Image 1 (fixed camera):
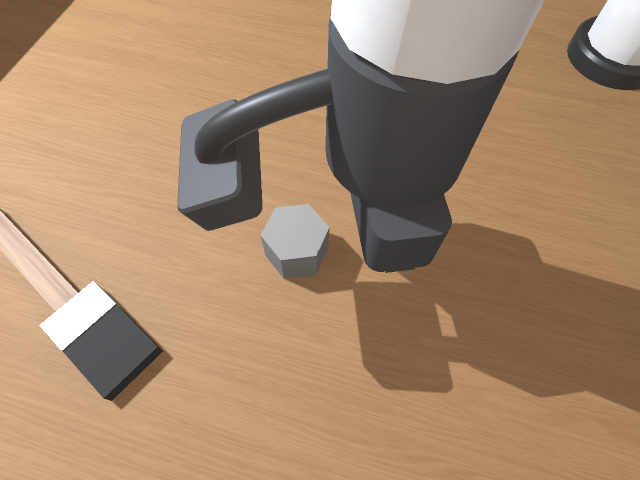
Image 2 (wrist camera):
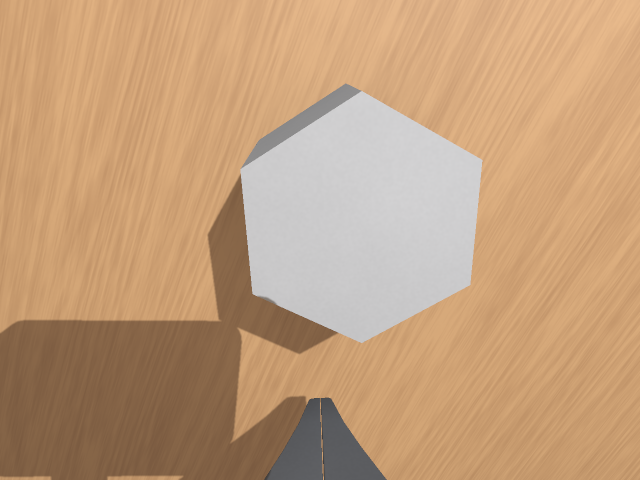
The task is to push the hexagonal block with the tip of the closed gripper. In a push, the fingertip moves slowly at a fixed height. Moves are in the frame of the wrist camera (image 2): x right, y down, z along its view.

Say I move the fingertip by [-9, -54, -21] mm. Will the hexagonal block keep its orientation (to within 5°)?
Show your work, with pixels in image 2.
The push goes from [320, 403] to [277, 191].
In image 2, it goes mostly up.
The center of mass is at [353, 204].
The push's line passes left of the center of mass.
Pushing up, left of the center of mass, turns it clockwise.
Answer: No
